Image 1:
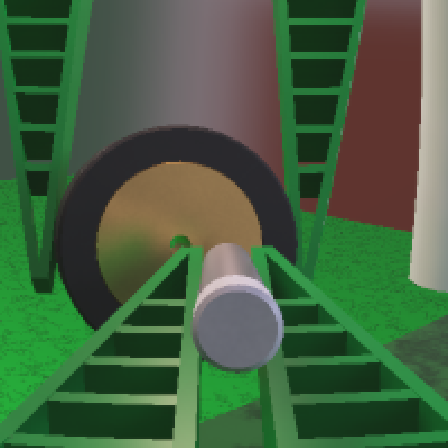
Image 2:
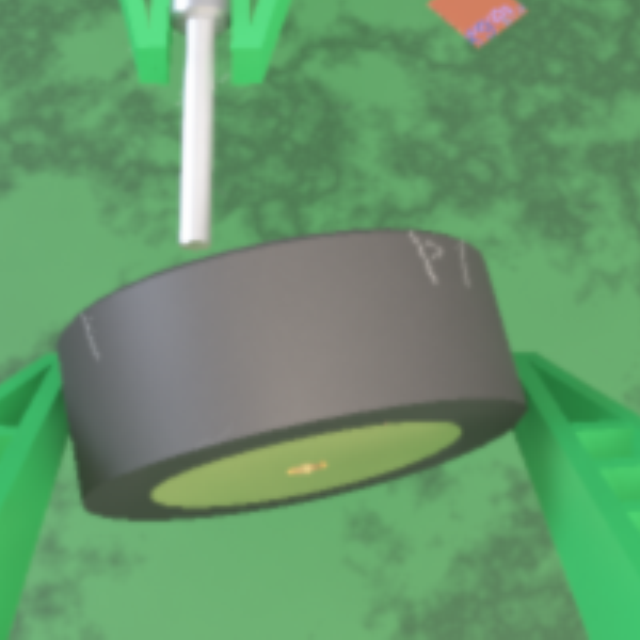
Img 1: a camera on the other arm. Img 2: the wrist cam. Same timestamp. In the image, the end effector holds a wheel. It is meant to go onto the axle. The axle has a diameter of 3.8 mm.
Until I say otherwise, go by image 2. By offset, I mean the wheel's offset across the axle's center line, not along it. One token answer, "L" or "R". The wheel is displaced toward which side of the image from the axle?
R
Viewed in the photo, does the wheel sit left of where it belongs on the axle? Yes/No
No
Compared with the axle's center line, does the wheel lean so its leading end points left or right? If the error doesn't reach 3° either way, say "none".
left
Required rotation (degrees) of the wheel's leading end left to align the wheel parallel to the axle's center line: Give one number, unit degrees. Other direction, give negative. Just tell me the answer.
-12
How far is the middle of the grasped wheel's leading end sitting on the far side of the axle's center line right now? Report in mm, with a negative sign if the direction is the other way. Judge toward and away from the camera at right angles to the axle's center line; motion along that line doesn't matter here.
-1.5
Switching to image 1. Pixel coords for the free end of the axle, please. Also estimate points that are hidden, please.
(225, 254)
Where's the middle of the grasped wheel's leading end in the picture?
(180, 245)
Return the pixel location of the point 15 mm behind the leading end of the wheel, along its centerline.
(169, 241)
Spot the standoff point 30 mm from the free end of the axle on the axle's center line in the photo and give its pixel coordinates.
(223, 245)
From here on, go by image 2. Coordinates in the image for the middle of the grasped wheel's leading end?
(272, 311)
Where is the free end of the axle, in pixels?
(195, 245)
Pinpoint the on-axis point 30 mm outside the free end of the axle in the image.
(190, 489)
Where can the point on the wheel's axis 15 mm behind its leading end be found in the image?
(299, 432)
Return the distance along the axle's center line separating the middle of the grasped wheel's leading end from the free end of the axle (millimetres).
8.7 mm
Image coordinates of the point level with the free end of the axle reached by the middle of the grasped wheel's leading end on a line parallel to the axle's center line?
(271, 242)
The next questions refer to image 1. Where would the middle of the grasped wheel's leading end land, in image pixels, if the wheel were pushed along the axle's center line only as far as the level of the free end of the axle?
(178, 248)
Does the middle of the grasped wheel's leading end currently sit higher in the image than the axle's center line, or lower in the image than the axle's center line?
higher
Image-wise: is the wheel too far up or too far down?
Too far up
